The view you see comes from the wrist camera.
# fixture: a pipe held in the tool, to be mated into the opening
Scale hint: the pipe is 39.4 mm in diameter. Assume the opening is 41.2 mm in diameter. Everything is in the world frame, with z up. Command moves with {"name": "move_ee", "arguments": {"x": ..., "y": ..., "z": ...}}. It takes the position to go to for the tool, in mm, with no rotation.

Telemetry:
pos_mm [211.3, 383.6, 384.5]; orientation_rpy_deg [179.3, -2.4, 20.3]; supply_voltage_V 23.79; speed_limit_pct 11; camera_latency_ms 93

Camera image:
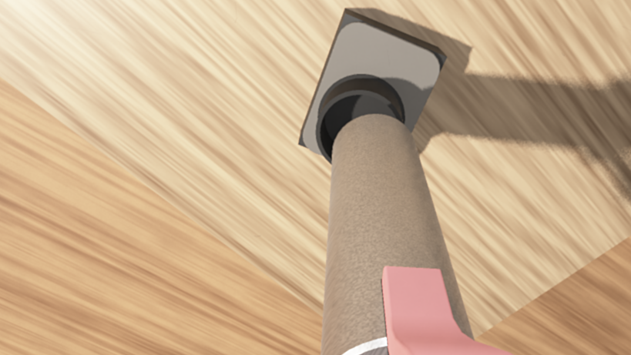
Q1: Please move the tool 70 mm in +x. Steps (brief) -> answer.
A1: Now at [211.3, 383.6, 384.5]
Move by [70.0, 0.0, 0.0]
x: 211.3 + 70.0 = 281.3
y: 383.6 + 0.0 = 383.6
z: 384.5 + 0.0 = 384.5
Answer: {"name": "move_ee", "arguments": {"x": 281.3, "y": 383.6, "z": 384.5}}
